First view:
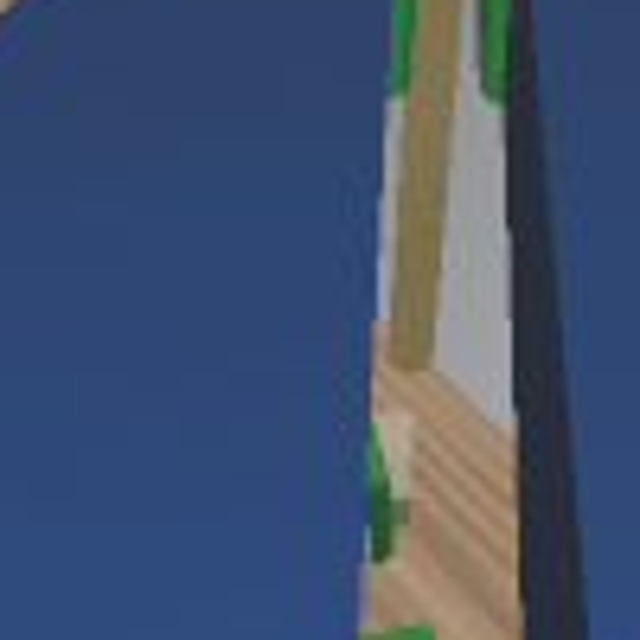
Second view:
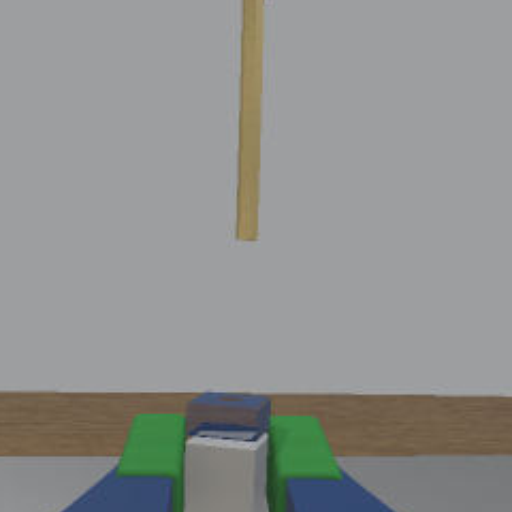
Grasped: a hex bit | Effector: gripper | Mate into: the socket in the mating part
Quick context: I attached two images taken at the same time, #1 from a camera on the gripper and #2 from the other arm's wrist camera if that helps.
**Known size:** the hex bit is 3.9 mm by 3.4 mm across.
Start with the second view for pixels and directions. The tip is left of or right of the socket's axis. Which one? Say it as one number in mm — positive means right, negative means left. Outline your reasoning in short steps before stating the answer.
Tip at [246, 240], socket at [230, 399]
Gap along the axis ≈ 27.0 mm
Pushed straight in, it lands at [241, 391]
Its miss has a component of 10.7 px right
Scale that way ≈ 5.71 px/mm
Offset = 10.7 / 5.71 = 1.9 mm
So: 1.9

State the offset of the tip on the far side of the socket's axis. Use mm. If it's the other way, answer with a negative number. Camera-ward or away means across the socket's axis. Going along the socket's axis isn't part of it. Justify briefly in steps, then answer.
The second view: tip at [246, 240], socket at [230, 399]
The first view: tip at [410, 356], socket at [303, 539]
Let g be the gap along the axis, d the offset away from the second view's camera, and s the offset to the right in the second view
s ≈ 1.9 mm
In the second view it looks 27.9 mm out along the axis: 0.98 g + 0.18 d = 27.9
In the first view it looks 7.7 mm across the axis (right is positive): 0.98 d + 0.19 s = 7.7
Solving: g = 27.1 mm, d = 7.5 mm
So: 7.5

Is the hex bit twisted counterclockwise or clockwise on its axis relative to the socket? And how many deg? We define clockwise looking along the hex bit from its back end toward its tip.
Can't tell exactly from this view: probably between 4° clockwise and 29° counterclockwise. I'd look again from closer, or from another side.

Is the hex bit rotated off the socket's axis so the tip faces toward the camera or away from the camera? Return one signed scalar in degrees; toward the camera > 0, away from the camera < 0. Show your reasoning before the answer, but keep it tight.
If it were straight, the hex bit would be seen about 90° from end-on
It's seen about 90° from end-on
Its back end leans 90 - 90 = 0°
So: 0

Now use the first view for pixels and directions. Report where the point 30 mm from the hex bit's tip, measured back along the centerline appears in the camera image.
[430, 90]

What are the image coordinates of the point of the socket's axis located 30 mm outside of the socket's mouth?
[309, 326]

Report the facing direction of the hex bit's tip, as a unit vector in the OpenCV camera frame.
[-0.04, 0.79, 0.62]

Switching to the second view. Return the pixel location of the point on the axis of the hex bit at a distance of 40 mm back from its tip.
[252, 19]

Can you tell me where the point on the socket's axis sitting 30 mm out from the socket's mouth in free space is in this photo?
[236, 222]

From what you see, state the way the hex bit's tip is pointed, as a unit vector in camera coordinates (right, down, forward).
[-0.03, 0.98, 0.22]

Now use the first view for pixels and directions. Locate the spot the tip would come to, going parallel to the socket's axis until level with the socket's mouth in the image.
[395, 545]
